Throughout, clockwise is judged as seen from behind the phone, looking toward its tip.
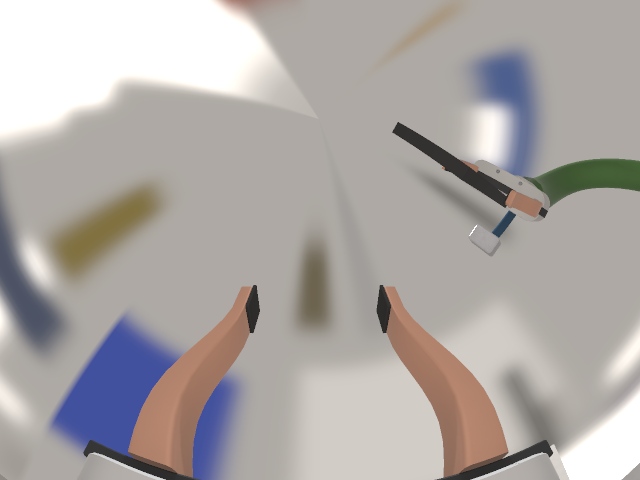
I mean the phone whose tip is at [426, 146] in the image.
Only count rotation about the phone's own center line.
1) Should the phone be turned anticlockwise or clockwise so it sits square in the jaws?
clockwise
